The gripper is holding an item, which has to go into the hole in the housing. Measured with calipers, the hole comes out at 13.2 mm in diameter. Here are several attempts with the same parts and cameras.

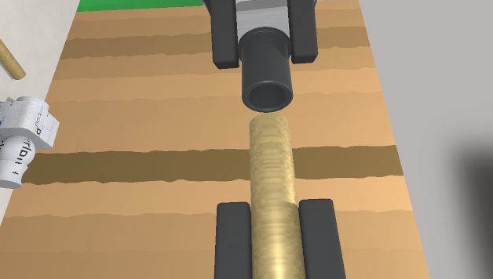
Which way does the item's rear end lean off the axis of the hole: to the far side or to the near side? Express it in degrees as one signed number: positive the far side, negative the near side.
0
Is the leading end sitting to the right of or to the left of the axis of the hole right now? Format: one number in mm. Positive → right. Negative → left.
0.0
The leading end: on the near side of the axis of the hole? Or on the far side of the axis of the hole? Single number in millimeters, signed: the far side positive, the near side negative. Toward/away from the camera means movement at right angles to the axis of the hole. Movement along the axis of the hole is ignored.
0.0
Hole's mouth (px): [267, 98]
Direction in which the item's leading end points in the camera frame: [0.00, -0.78, 0.62]

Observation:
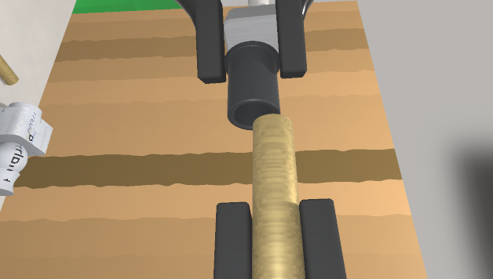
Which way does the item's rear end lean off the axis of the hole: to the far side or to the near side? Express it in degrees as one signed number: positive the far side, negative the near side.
-1
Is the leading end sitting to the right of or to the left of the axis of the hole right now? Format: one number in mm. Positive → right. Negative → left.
5.9
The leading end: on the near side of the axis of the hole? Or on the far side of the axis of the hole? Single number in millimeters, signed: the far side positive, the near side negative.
1.1
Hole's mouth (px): [253, 116]
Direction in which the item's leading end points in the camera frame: [0.03, -0.77, 0.64]

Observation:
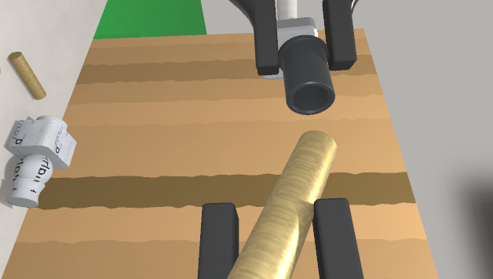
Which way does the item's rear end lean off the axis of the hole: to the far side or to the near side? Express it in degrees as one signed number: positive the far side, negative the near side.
-18
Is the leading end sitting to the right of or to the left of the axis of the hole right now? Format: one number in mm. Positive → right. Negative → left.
-0.4
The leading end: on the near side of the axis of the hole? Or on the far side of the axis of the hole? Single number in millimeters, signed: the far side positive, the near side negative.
3.0
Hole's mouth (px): [310, 99]
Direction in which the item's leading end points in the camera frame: [0.43, -0.51, 0.75]

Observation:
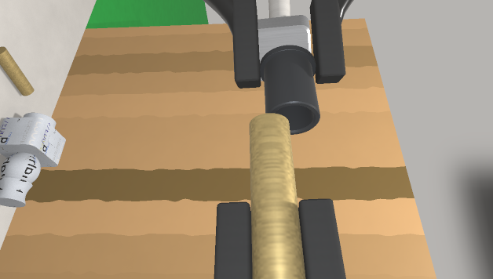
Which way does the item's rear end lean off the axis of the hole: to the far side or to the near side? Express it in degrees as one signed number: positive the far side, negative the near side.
3
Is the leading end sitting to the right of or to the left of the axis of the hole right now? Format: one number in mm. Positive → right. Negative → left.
-7.6
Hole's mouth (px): [292, 119]
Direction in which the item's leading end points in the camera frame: [0.00, -0.78, 0.62]

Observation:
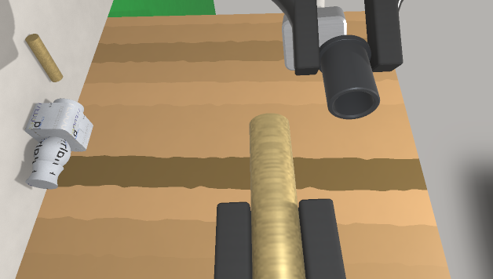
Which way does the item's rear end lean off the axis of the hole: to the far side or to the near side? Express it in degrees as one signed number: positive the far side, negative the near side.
2
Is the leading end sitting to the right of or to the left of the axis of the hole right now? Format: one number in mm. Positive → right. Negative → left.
-27.8
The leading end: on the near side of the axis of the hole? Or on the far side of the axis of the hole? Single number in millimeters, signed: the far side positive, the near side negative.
-8.9
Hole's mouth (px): [353, 105]
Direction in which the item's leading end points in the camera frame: [0.00, -0.78, 0.62]

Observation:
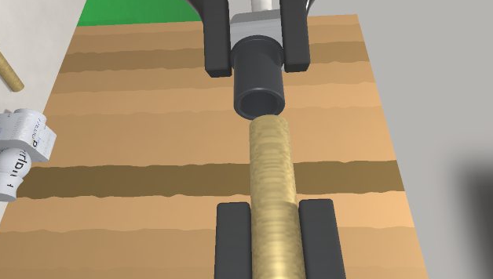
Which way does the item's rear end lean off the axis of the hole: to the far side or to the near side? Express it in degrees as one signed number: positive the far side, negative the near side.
0
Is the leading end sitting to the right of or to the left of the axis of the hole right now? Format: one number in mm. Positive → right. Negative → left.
2.8
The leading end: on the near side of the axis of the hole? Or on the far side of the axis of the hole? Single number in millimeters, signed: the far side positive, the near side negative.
0.9
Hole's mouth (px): [259, 106]
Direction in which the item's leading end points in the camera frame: [0.00, -0.75, 0.66]

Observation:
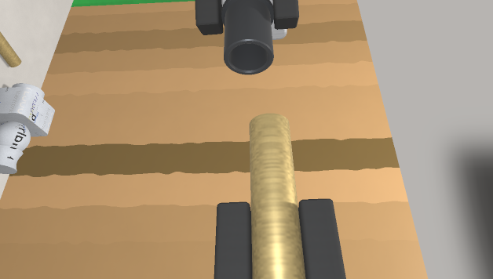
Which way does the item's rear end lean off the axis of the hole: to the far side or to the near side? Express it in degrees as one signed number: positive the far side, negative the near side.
0
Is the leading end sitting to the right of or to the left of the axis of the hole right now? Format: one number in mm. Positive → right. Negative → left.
5.7
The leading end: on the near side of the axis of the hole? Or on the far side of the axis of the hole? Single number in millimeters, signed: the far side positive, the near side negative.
7.0
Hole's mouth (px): [248, 58]
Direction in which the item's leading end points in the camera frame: [0.00, -0.78, 0.62]

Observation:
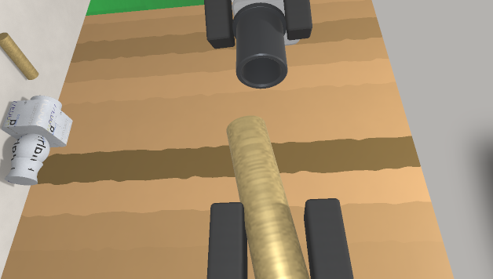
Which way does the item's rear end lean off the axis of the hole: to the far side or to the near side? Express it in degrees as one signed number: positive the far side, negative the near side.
-1
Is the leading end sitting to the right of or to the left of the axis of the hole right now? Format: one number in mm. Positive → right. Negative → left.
-5.8
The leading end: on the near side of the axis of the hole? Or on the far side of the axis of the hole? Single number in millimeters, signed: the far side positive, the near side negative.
6.5
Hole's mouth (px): [261, 73]
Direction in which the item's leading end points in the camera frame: [-0.18, -0.75, 0.64]
